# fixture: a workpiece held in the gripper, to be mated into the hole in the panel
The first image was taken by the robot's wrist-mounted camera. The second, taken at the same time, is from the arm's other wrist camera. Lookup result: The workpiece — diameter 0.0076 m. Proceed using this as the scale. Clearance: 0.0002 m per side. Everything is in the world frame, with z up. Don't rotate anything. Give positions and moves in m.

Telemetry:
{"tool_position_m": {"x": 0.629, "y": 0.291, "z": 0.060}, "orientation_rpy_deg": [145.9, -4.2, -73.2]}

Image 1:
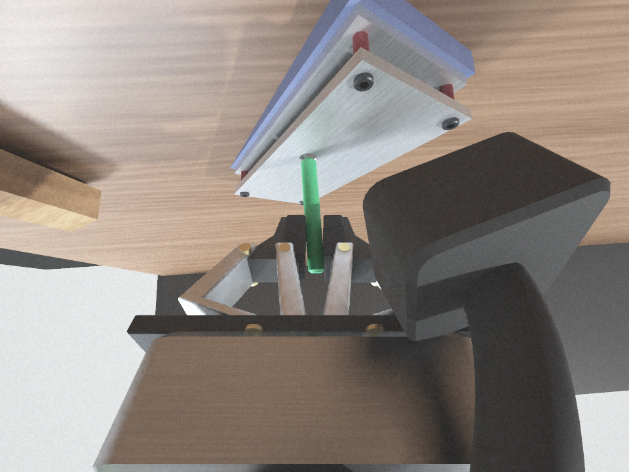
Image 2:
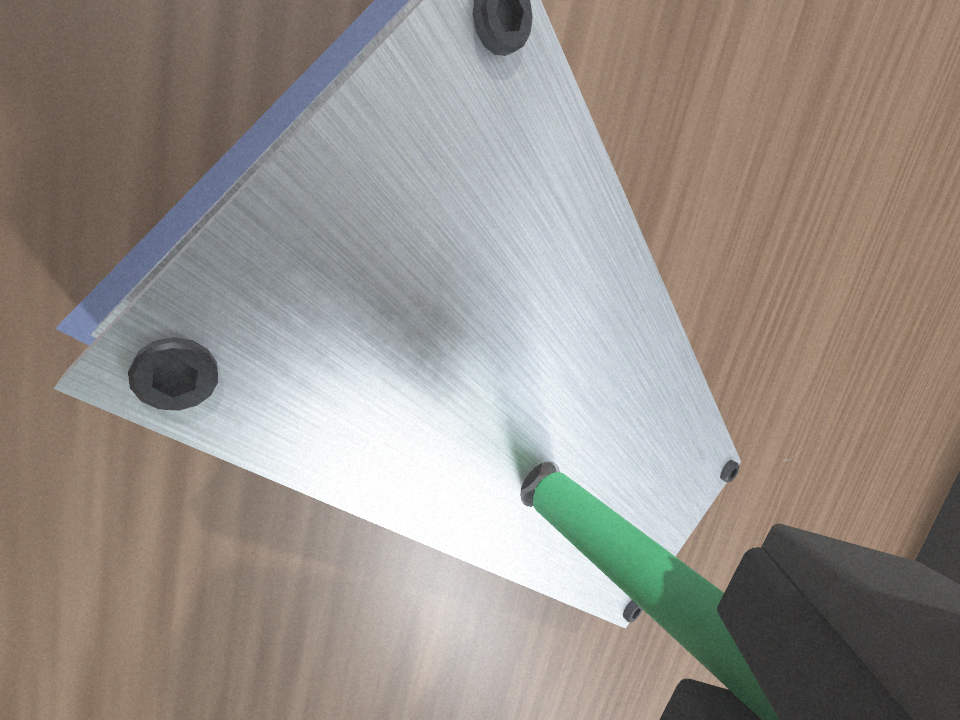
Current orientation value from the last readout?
[145.9, -4.2, -73.2]
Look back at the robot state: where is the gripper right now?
{"x": 0.629, "y": 0.291, "z": 0.060}
